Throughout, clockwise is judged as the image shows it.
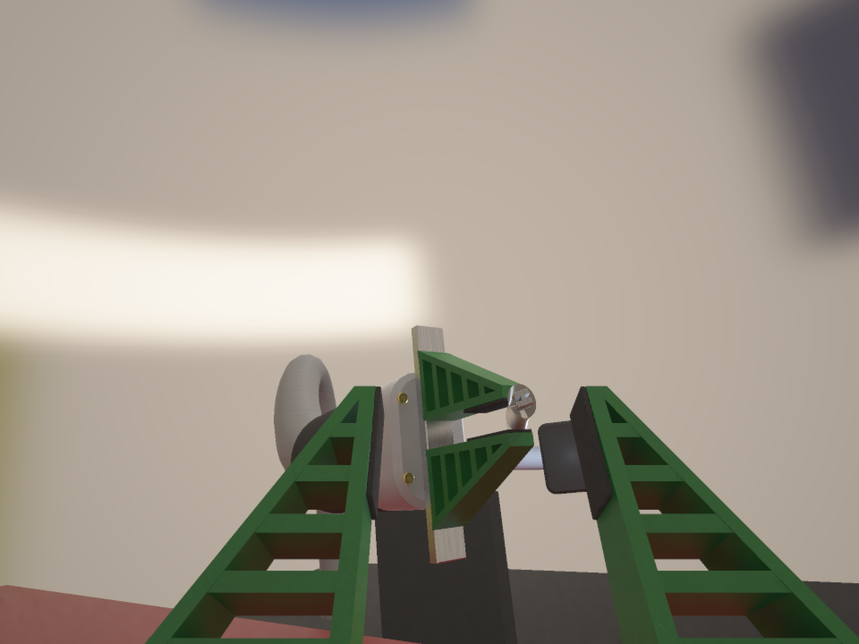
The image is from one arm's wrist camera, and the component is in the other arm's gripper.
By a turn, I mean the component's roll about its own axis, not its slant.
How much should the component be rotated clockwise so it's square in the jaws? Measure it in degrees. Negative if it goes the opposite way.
+13
